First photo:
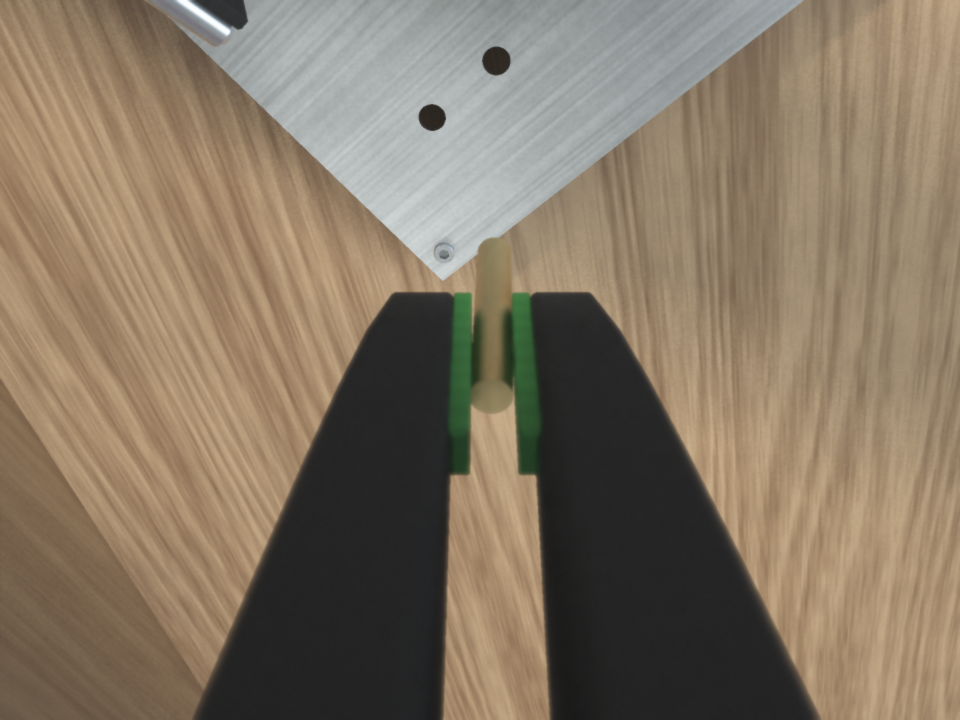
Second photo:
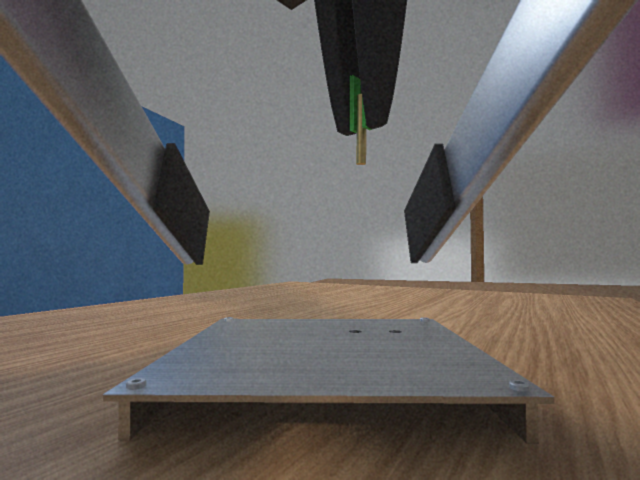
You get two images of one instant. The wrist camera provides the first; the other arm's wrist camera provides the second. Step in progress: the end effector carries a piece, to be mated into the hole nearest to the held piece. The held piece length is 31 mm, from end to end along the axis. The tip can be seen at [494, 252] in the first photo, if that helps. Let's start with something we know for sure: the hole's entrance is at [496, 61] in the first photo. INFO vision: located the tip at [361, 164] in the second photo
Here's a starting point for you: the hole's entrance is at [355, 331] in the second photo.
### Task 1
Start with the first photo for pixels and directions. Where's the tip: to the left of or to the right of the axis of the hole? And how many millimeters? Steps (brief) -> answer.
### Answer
Tip at [494, 252], hole at [496, 61]
Gap along the axis ≈ 74.5 mm
Pushed straight in, it lands at [489, 76]
Its miss has a component of 7.5 px to the left
Scale that way ≈ 4.97 px/mm
Offset = 7.5 / 4.97 = 1.5 mm
Answer: 1.5 mm left
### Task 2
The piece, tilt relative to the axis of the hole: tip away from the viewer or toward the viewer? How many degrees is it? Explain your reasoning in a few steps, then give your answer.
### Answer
If it were straight, the piece would be seen about 28° from end-on
It's seen about 29° from end-on
Its tail end leans 29 - 28 = 1° away from the viewer, so its tip points toward the viewer
Answer: 1 deg toward
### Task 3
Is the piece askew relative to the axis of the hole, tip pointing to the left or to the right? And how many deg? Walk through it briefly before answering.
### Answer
Tip at [494, 252]
30 mm back along its center line: [491, 391]
If it were straight, that would be at [498, 390]
The difference has a component of 7.2 px to the left
At about 9.6 px/mm, that's 7.2 / 9.6 = 0.8 mm
Its tail end leans asin(0.8 / 30) = 2° that way, so its tip points to the right
Answer: 2 deg right
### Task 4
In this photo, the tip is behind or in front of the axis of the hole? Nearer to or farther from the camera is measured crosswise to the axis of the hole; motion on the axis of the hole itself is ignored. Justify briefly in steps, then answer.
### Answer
The first photo: tip at [494, 252], hole at [496, 61]
The second photo: tip at [361, 164], hole at [355, 331]
Let g be the gap along the axis, d the offset away from the first photo's camera, and s the offset to the right in the first photo
s ≈ -1.5 mm
In the first photo it looks 23.9 mm out along the axis: 0.28 g + 0.96 d + 0.01 s = 23.9
In the second photo it looks 73.2 mm out along the axis: 0.98 g + 0.17 d + 0.12 s = 73.2
Solving: g = 74.3 mm, d = 3.2 mm
Answer: behind
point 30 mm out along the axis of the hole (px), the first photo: [499, 113]
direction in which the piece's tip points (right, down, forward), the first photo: [0.02, -0.58, 0.81]
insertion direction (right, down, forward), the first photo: [0.00, -0.58, 0.81]
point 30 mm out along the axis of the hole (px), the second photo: [354, 263]
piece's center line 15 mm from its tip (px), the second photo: [361, 130]
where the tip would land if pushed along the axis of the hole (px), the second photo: [361, 330]
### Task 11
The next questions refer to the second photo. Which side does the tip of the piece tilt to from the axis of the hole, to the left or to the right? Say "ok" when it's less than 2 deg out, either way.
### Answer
ok
